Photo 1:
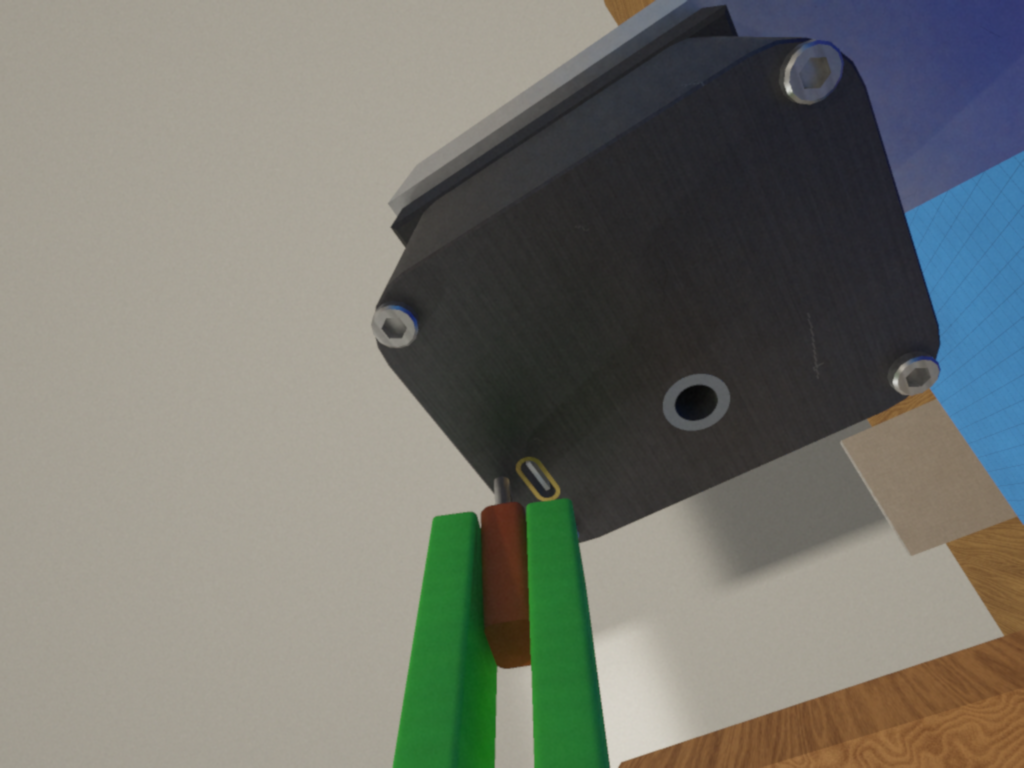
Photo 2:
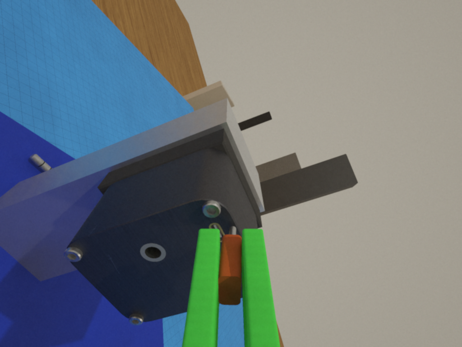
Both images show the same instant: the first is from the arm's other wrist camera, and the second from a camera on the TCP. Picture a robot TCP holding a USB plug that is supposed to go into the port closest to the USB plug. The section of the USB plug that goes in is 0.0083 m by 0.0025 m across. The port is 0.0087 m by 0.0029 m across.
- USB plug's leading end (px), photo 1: [504, 493]
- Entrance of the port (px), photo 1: [538, 479]
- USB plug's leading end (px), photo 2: [232, 235]
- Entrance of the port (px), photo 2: [217, 232]
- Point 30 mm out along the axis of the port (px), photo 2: [213, 304]
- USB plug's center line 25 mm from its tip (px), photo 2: [229, 286]
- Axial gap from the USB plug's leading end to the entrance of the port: 1.8 mm
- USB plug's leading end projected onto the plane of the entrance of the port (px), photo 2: [232, 231]
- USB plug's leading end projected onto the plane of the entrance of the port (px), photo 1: [504, 486]
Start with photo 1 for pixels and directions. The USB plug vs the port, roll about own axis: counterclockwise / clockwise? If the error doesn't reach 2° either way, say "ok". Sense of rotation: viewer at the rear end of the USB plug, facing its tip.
Clockwise
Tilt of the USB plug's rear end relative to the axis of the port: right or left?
Right
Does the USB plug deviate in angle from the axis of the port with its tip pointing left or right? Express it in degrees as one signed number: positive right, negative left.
-3.6
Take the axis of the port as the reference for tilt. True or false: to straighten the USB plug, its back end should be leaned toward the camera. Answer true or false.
true
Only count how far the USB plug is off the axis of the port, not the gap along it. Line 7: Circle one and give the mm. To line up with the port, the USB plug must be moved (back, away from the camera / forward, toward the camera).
Forward, toward the camera, 1.3 mm
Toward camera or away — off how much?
1.3 mm away from the camera.
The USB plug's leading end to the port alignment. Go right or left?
Right
